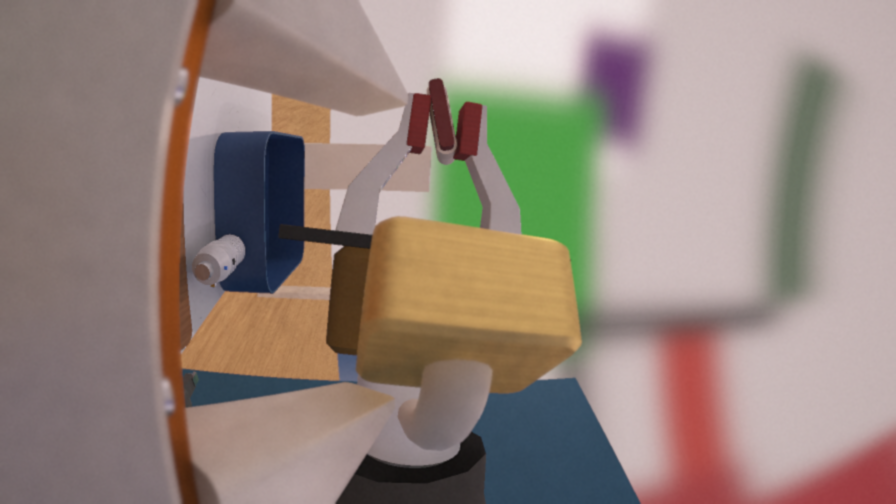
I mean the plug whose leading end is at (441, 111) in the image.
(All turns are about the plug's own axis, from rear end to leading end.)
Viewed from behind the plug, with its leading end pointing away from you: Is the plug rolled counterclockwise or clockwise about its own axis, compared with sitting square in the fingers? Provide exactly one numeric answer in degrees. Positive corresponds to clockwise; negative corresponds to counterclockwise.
17

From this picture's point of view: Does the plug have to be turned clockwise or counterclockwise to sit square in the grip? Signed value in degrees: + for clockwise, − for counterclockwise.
17
